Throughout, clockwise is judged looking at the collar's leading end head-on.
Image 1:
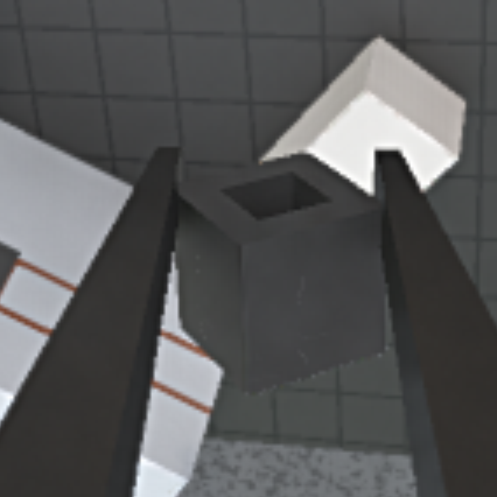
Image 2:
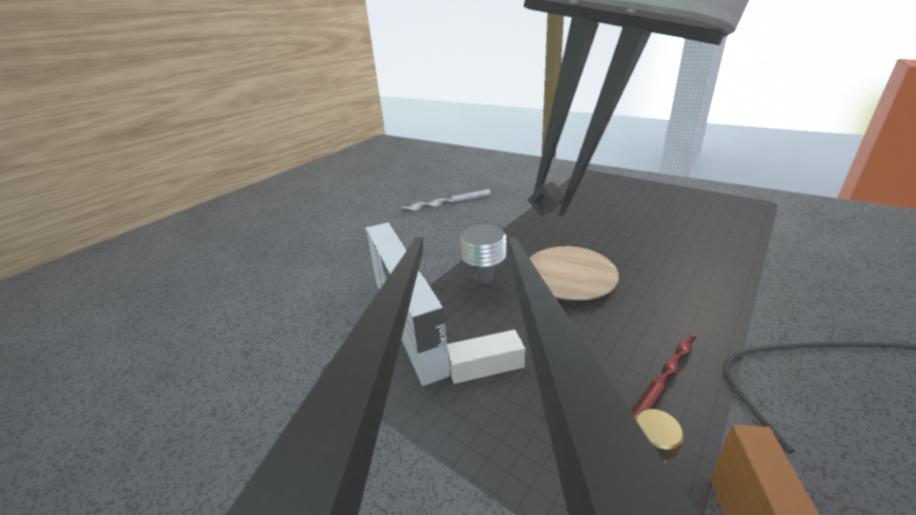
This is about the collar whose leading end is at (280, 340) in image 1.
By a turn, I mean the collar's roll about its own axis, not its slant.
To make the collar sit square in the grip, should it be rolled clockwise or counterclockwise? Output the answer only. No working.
counterclockwise

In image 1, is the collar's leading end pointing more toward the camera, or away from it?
away
